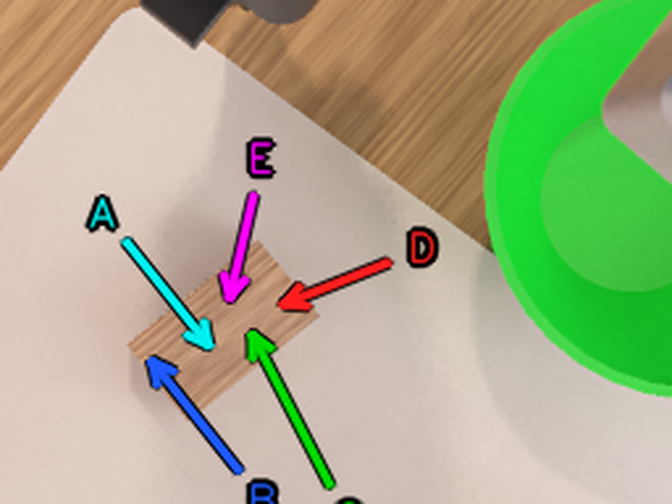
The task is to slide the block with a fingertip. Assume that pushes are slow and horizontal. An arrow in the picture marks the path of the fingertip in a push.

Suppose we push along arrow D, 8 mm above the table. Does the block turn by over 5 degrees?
No.
